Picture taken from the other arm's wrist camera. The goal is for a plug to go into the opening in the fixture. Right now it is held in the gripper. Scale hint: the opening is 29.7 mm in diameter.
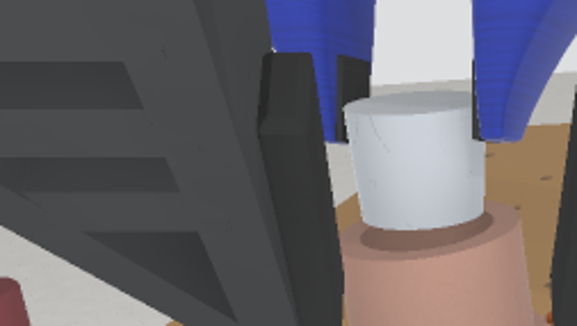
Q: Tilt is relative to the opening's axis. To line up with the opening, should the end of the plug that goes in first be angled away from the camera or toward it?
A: away
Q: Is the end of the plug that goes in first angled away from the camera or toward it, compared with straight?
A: toward
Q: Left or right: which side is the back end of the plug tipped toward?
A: Right
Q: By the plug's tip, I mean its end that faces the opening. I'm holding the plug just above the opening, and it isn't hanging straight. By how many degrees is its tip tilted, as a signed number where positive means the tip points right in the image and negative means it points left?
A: -4.5°
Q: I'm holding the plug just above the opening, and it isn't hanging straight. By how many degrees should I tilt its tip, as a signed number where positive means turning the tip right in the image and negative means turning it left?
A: 4.5°
